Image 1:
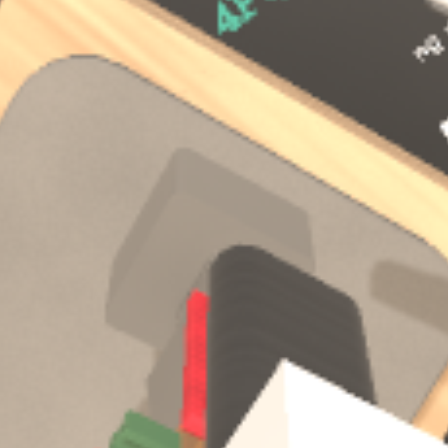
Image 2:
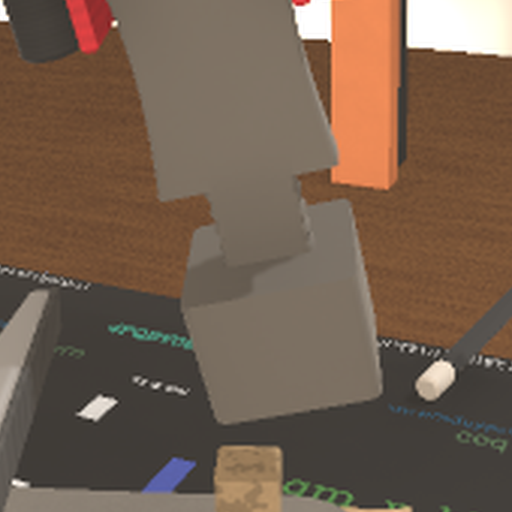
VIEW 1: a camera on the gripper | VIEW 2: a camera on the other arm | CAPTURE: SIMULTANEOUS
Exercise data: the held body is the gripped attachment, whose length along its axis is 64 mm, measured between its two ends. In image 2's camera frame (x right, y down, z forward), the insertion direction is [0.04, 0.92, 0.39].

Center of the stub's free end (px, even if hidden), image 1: [188, 266]
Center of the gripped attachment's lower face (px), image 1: [210, 241]
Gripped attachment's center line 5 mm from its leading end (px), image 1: [209, 256]
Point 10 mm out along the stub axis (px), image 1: [188, 280]
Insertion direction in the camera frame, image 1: [-0.05, -0.29, 0.95]
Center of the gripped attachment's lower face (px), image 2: [299, 365]
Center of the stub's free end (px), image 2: [248, 463]
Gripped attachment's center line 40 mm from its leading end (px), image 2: [217, 55]
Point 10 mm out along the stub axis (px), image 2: [246, 397]
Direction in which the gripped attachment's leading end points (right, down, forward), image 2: [0.24, 0.87, 0.44]
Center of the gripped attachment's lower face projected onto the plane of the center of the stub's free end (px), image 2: [299, 462]
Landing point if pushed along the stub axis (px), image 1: [208, 223]
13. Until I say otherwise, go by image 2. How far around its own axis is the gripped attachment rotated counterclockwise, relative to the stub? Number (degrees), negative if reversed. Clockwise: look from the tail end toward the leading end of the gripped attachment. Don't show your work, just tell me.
1
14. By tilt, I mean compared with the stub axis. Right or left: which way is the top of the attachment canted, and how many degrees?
Left, 12 degrees
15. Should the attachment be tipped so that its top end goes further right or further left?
right
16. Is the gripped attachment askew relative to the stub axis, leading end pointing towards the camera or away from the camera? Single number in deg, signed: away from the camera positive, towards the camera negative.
4
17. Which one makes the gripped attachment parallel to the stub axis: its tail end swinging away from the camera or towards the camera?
Away
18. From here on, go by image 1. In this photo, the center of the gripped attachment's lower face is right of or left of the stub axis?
Right
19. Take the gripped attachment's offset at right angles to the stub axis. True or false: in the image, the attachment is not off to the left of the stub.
True
